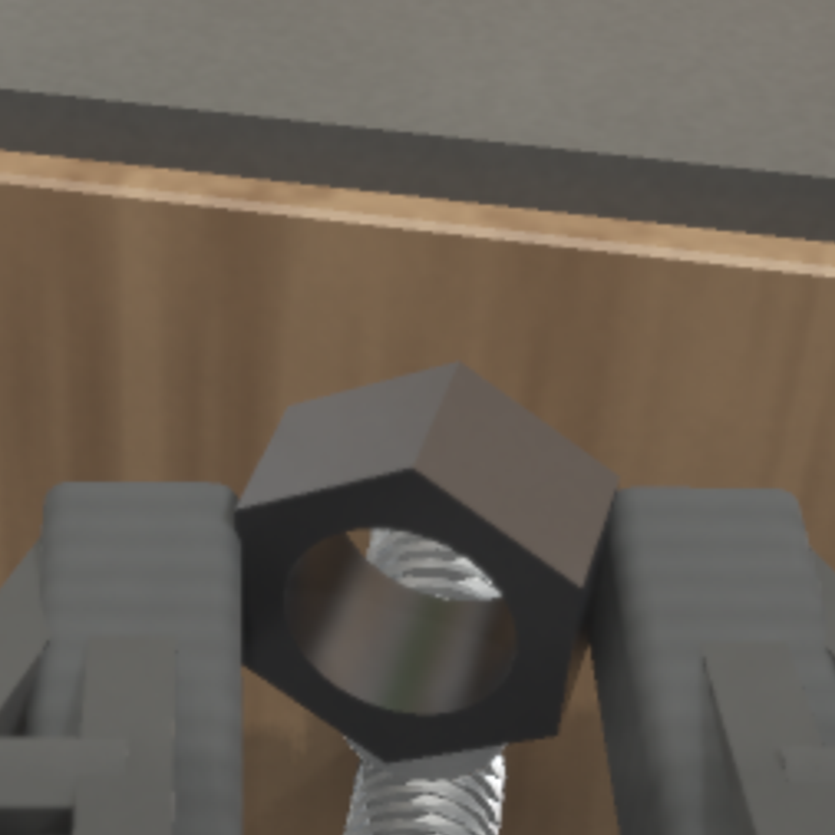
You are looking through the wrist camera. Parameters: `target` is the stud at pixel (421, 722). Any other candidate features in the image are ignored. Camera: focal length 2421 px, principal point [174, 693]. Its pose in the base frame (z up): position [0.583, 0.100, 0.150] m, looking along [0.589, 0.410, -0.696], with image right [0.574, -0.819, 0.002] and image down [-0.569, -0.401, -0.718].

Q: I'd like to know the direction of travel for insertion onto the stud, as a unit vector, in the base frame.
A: [0.92, 0.40, 0.00]

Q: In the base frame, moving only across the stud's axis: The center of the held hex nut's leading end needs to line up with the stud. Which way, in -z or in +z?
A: -z

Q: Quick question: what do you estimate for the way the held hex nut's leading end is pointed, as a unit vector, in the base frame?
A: [0.96, 0.27, 0.00]

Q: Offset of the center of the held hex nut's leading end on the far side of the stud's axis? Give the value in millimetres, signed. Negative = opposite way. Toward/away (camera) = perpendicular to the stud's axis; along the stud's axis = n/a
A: -14.0

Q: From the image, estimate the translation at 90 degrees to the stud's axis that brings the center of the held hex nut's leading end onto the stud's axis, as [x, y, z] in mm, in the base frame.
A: [-0.1, 0.2, -14.0]

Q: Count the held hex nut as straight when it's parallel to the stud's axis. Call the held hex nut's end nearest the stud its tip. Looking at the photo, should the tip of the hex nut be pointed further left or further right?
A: It should be pointed further left.
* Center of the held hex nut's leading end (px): [445, 511]
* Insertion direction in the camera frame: [0.20, -0.68, 0.70]
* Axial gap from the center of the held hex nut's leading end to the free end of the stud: 2.6 mm
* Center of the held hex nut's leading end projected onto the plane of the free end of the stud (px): [453, 470]
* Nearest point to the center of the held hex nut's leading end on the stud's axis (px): [414, 764]
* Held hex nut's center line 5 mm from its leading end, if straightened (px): [429, 596]
